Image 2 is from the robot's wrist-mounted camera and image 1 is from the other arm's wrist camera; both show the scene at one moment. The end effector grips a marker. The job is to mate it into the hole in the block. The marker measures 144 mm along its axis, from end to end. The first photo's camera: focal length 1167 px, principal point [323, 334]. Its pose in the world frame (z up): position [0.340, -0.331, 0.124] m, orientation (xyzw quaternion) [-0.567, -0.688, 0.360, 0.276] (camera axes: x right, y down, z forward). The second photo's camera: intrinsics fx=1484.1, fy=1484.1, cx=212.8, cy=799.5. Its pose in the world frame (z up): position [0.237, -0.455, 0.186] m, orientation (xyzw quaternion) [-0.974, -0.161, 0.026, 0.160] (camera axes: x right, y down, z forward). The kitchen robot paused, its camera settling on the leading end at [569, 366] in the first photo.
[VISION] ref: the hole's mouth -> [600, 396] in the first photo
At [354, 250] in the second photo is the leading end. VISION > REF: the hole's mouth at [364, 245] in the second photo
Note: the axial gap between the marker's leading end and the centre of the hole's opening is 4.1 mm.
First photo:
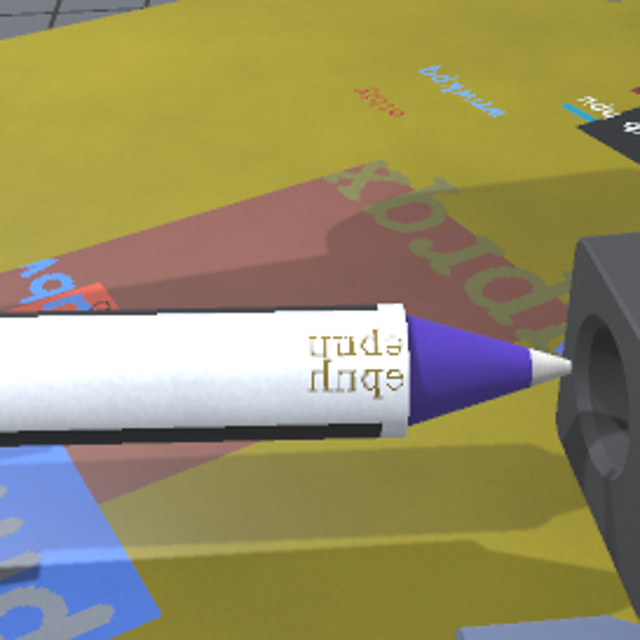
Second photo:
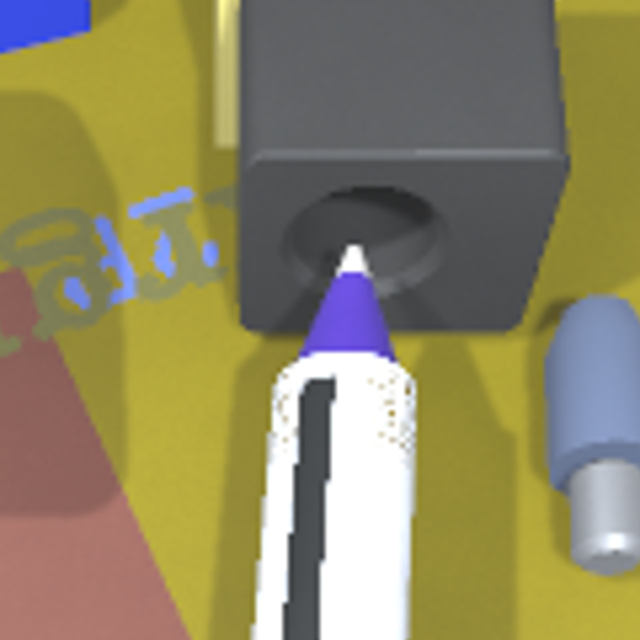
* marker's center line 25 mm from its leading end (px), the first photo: [384, 370]
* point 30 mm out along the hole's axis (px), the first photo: [381, 419]
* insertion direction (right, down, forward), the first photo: [0.99, -0.10, 0.08]
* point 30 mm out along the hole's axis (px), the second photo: [373, 441]
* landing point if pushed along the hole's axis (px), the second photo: [353, 224]
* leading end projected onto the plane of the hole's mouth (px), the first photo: [599, 364]
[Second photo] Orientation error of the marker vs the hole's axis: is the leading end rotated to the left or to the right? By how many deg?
4.8° right
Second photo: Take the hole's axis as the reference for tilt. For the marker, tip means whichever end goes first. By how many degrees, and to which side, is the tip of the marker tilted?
4.8° to the right
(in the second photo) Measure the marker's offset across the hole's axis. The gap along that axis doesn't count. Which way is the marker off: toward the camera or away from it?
Toward the camera, 4 mm.
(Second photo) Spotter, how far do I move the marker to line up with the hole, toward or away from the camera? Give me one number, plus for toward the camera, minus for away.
-4 mm
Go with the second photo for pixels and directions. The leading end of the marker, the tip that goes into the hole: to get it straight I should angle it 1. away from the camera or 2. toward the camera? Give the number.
2
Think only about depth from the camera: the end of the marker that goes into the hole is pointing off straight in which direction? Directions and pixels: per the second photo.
Away from the camera
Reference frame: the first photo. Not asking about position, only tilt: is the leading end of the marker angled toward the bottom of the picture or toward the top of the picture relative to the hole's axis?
down
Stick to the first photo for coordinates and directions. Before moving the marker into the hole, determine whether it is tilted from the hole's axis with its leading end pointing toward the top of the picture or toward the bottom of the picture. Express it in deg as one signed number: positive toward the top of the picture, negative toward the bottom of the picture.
-4.5
